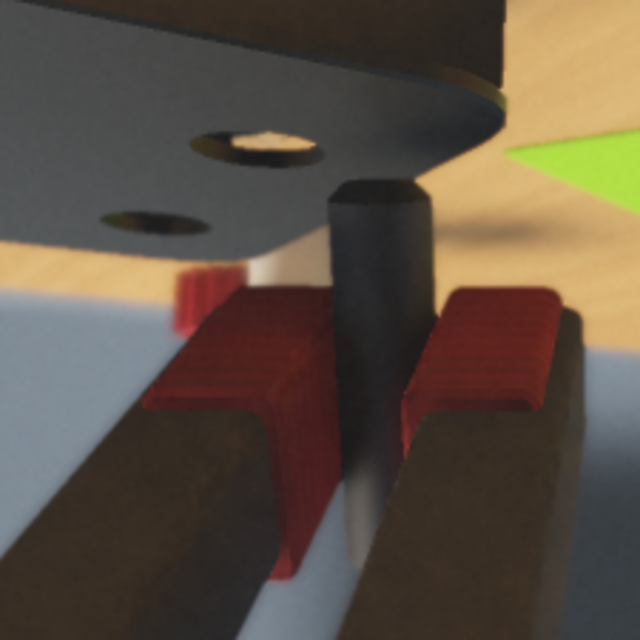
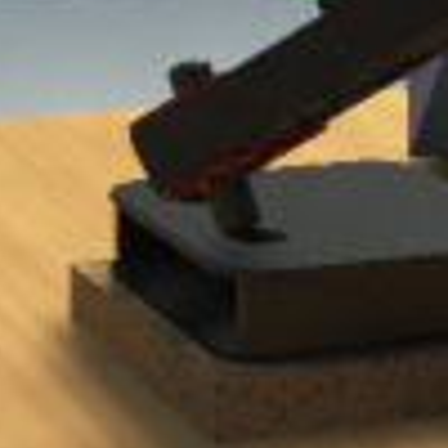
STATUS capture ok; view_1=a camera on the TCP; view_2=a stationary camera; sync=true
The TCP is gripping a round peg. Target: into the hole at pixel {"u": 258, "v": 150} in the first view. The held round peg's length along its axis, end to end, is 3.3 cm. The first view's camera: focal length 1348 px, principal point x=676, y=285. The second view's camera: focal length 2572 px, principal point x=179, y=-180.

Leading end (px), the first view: x=379, y=181
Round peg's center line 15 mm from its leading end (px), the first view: x=387, y=363
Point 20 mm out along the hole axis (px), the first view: x=243, y=389
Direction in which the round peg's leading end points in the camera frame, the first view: [-0.01, -0.98, -0.19]
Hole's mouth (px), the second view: x=259, y=236
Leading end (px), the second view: x=242, y=232
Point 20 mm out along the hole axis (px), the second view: x=258, y=130
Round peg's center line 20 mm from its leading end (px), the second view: x=207, y=127
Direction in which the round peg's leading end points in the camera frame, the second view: [0.31, 0.94, -0.13]
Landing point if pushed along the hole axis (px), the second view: x=242, y=251
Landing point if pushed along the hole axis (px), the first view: x=381, y=138
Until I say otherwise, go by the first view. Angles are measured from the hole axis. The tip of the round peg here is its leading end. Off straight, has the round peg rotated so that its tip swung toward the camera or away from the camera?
Toward the camera
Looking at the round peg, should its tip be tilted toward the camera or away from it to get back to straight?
away
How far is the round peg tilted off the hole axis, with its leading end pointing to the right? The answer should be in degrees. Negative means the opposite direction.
-6
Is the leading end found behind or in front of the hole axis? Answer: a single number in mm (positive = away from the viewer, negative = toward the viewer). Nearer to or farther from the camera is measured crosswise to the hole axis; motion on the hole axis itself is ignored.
-6.6
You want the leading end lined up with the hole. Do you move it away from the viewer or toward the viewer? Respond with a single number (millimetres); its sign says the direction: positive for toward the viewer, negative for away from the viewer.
-6.6
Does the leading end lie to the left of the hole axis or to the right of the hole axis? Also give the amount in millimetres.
9.7 mm right
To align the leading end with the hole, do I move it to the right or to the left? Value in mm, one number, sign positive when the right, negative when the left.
-9.7
